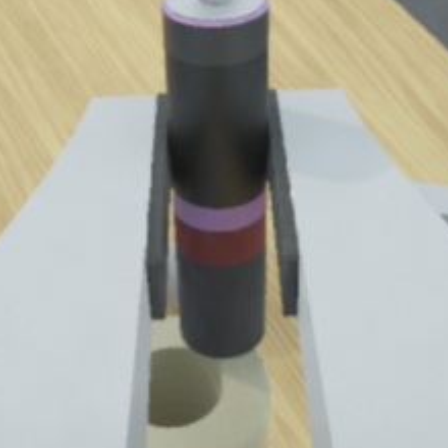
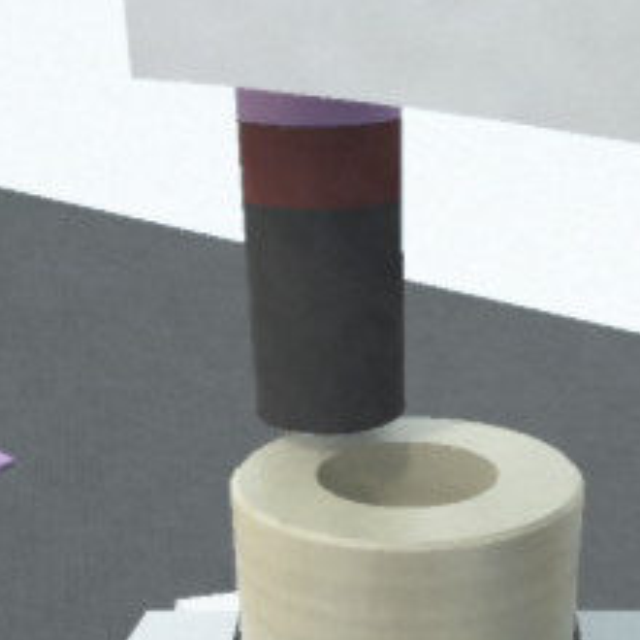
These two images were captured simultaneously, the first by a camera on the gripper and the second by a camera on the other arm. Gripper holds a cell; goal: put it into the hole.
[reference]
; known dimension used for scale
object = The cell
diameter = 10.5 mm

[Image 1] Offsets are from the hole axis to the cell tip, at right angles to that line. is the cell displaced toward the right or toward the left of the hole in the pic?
toward the right

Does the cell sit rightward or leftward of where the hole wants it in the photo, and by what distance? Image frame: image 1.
Rightward, 6.4 mm

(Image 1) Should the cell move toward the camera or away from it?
toward
